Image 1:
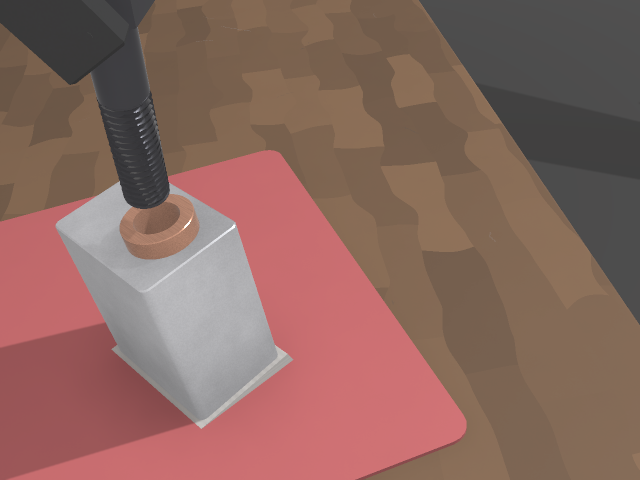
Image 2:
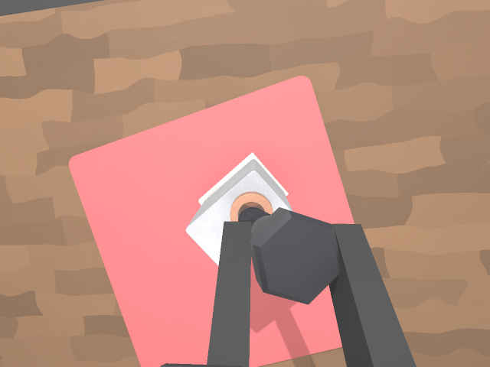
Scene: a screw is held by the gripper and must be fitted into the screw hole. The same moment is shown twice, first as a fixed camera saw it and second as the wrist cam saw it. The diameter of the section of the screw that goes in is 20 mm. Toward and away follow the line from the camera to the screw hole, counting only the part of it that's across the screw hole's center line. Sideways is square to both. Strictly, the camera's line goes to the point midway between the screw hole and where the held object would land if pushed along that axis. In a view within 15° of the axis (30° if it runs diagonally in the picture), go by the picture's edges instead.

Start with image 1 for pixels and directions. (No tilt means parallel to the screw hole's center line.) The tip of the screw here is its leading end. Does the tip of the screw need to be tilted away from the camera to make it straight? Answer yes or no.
no
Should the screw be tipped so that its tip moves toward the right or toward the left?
Its tip should move toward the right.
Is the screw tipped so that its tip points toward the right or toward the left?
Its tip points toward the left.
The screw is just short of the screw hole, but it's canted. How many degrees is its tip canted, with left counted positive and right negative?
+6°
